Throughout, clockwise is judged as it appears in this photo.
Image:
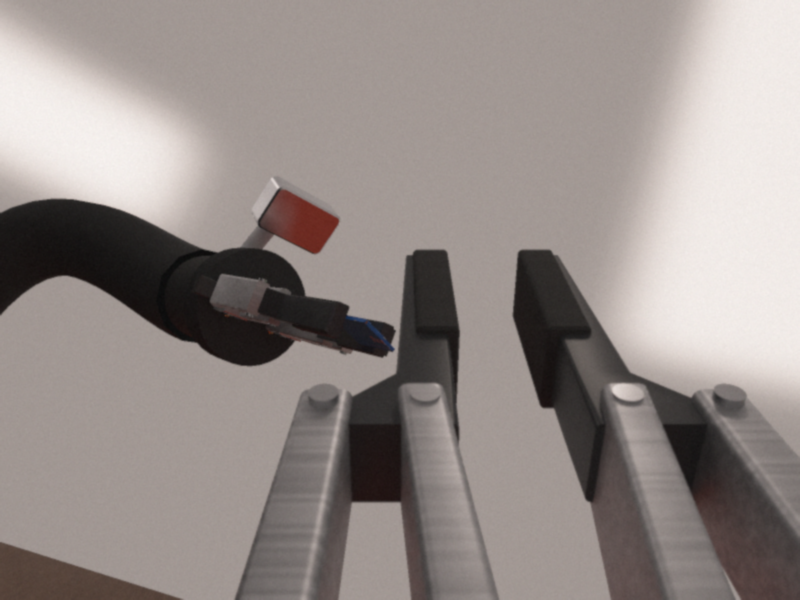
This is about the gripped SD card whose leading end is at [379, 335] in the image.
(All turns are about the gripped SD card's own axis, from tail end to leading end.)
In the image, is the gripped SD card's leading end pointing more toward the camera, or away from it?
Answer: toward
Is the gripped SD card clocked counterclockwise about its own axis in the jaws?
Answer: no
